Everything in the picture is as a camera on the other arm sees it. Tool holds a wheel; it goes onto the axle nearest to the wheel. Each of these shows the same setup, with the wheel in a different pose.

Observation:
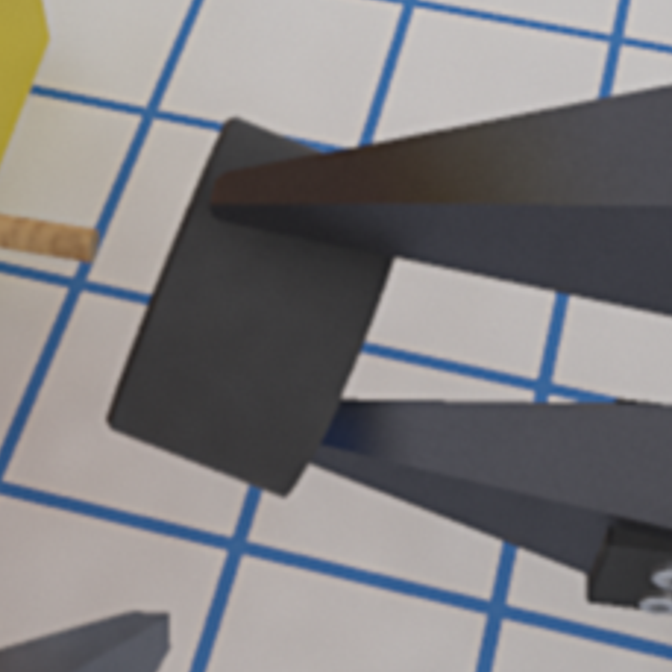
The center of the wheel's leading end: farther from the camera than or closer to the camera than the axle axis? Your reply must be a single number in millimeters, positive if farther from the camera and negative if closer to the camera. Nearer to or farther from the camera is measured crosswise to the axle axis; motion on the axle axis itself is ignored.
0.5

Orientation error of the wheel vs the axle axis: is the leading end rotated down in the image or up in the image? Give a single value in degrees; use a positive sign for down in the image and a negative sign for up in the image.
-13
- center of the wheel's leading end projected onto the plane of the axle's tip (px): (93, 259)

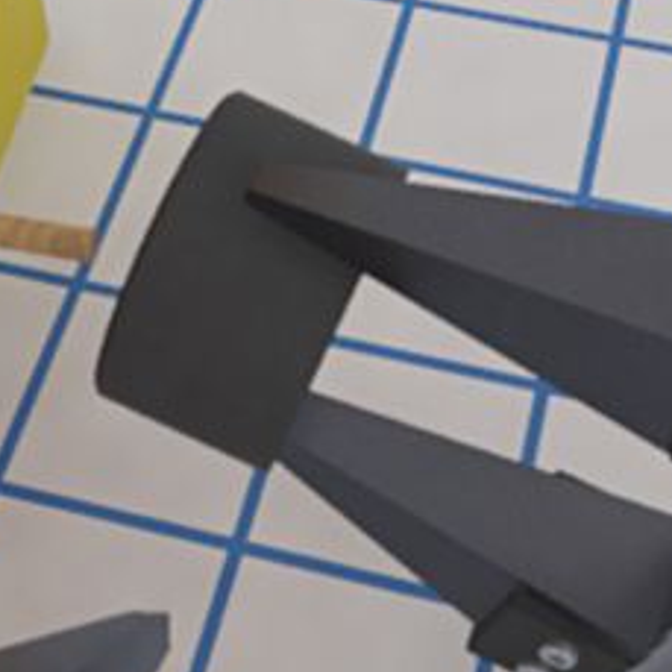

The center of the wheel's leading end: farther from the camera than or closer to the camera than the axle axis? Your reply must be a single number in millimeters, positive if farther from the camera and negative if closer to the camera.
1.6

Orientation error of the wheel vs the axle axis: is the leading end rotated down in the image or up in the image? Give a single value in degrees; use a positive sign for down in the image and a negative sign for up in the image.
-16
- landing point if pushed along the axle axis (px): (100, 231)

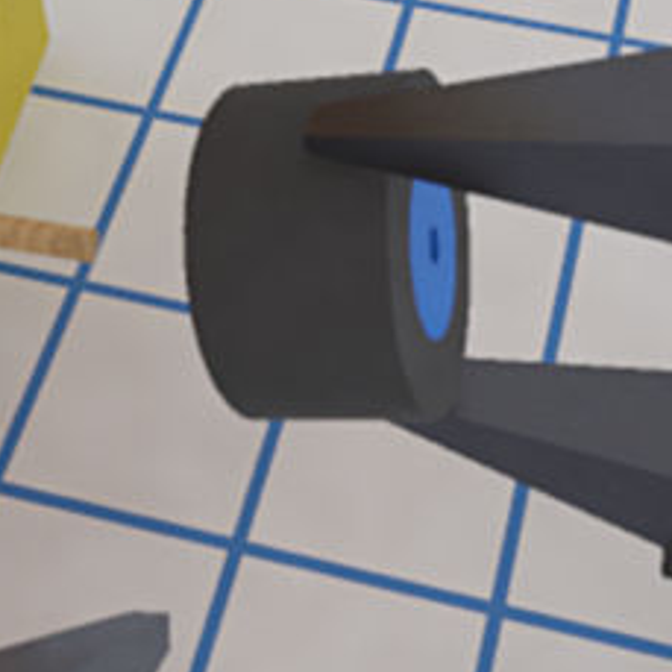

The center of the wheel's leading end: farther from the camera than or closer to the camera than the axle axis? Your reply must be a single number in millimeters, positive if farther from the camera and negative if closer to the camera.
2.8

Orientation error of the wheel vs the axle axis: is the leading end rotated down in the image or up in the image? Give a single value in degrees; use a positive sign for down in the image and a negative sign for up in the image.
11
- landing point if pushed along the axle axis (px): (102, 230)

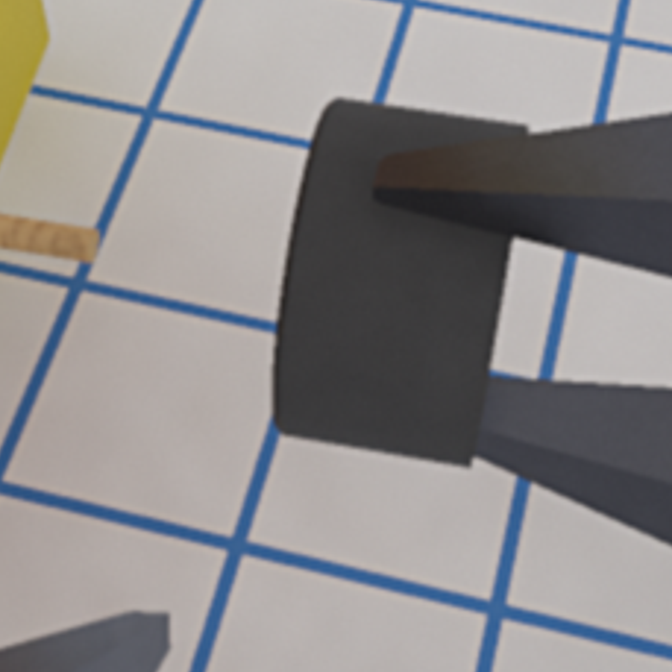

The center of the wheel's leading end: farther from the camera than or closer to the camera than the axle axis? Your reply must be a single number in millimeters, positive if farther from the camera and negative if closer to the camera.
0.8

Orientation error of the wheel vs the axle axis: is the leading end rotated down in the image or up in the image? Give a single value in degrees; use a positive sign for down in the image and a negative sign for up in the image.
0
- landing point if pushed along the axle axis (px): (97, 233)

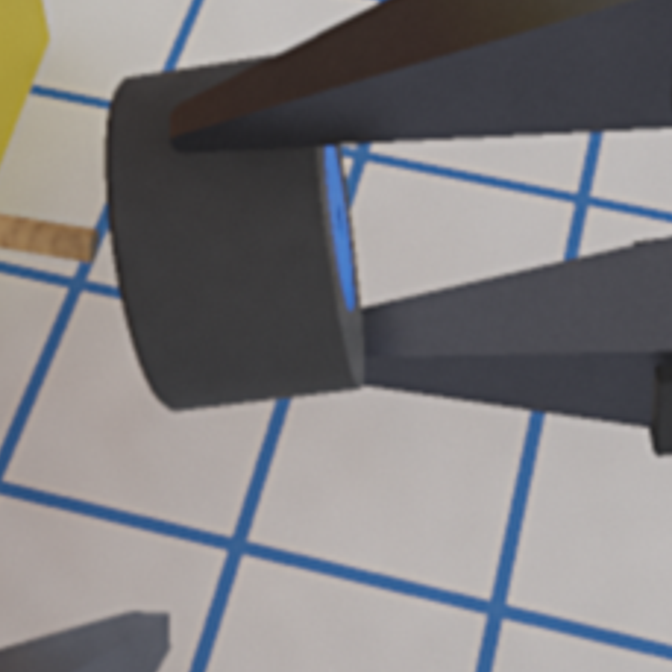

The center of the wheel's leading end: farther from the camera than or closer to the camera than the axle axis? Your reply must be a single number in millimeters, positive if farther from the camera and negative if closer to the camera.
0.7

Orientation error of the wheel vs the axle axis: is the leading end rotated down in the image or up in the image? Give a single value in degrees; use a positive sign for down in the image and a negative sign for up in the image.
17
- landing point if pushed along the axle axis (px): (97, 238)

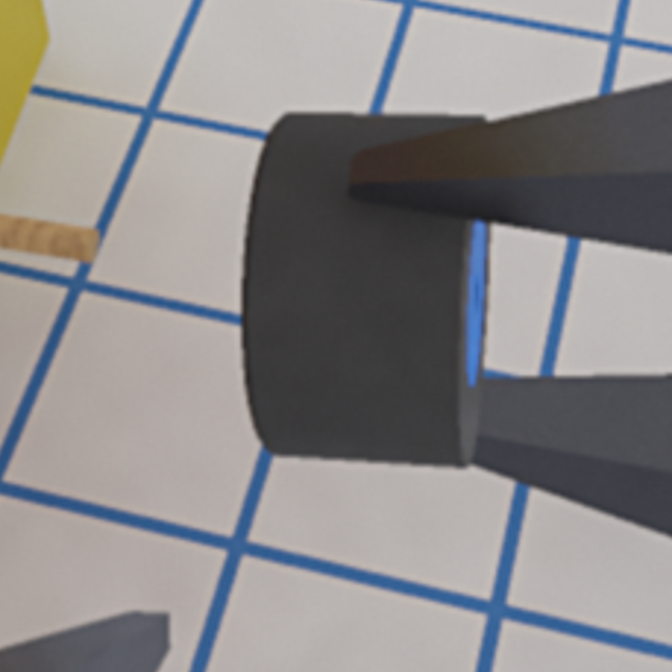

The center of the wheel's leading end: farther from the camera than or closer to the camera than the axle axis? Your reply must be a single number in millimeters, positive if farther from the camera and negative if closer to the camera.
-0.7

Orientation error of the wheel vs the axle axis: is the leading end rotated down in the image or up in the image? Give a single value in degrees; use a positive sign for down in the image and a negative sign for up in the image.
7
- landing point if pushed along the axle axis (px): (91, 254)

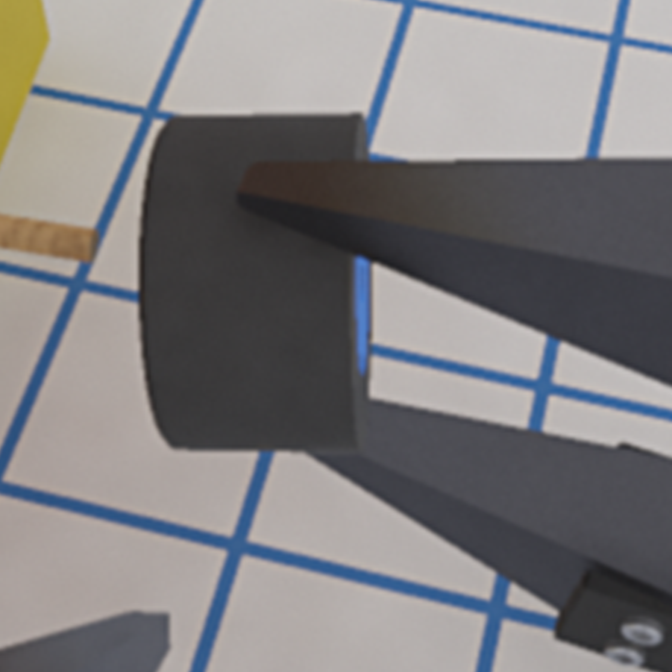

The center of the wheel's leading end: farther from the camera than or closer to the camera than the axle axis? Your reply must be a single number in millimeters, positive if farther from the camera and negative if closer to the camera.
2.3

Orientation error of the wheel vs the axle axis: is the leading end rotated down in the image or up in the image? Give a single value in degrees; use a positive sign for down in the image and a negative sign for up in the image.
9
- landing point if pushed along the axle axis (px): (95, 271)
